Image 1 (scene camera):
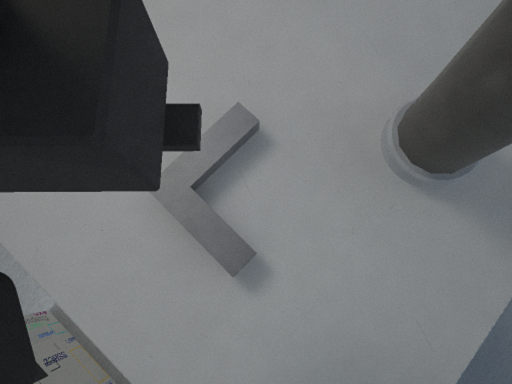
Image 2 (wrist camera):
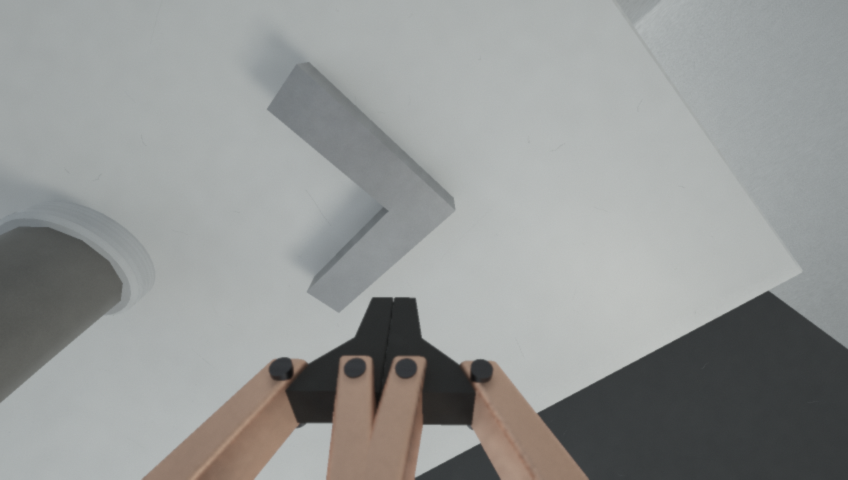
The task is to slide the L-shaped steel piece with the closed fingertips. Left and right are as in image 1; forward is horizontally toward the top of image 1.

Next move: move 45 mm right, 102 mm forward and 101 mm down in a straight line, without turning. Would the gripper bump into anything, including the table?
No.
